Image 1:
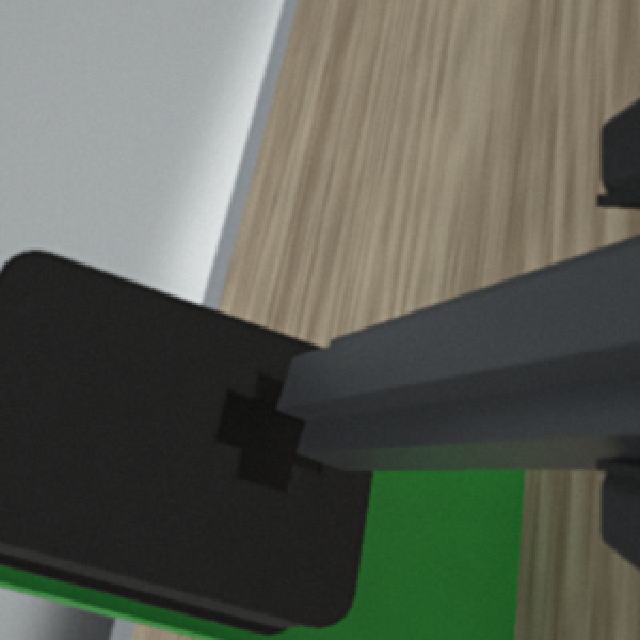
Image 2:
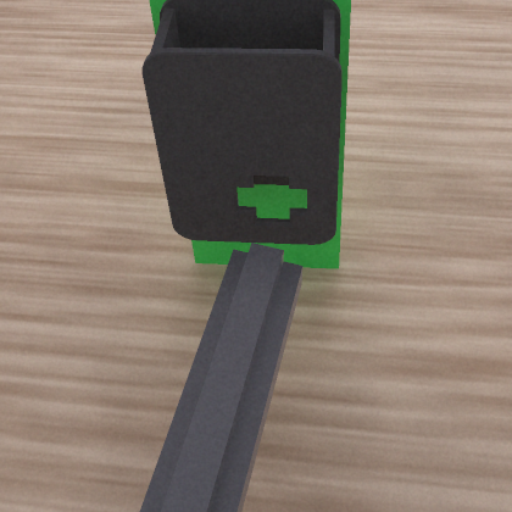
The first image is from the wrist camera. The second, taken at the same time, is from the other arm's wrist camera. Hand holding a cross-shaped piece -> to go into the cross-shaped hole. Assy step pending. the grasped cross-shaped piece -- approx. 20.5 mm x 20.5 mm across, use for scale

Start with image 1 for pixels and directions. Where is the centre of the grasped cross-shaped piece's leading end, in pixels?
(337, 404)
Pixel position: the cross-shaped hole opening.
(276, 429)
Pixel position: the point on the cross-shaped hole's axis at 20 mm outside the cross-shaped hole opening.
(318, 401)
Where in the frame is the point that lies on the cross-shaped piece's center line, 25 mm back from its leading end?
(409, 392)
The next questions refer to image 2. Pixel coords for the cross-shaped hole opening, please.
(271, 201)
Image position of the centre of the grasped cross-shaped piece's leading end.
(267, 266)
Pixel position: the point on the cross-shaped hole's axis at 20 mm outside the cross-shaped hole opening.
(267, 256)
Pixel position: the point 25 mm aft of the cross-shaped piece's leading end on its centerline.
(242, 346)
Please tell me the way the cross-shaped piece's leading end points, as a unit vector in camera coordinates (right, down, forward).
[0.27, -0.66, 0.70]
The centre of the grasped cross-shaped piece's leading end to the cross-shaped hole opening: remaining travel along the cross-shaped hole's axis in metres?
0.0213 m
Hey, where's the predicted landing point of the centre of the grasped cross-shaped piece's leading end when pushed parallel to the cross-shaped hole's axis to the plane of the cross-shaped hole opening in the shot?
(272, 208)
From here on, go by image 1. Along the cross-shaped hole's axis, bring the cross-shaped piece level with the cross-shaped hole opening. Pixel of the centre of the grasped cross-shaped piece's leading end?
(291, 434)
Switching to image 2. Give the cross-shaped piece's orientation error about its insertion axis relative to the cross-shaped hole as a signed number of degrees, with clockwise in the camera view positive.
2°
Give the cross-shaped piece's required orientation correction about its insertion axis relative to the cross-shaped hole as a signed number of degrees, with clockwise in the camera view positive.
-2°
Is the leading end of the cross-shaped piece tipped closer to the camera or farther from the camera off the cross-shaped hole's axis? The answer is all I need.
closer
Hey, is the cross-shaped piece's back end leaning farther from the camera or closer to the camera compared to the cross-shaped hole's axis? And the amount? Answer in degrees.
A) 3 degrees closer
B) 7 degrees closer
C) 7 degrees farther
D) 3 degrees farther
D
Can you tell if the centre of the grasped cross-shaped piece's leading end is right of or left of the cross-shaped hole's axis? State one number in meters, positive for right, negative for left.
0.0003
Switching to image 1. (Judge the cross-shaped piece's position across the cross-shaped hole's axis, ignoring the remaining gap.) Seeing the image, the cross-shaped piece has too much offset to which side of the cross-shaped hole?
The right
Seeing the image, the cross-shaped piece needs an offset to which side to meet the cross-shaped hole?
The left
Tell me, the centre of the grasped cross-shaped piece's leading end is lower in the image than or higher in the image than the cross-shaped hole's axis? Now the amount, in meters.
0.0007 m lower
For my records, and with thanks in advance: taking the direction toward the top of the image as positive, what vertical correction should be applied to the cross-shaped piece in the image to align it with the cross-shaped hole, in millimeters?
+0.7 mm
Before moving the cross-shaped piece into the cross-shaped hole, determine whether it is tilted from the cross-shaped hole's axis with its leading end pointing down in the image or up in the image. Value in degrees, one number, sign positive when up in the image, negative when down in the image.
12
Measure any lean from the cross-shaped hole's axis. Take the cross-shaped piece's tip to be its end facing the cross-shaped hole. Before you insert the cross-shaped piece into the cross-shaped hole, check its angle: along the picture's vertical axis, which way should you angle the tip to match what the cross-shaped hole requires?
Down
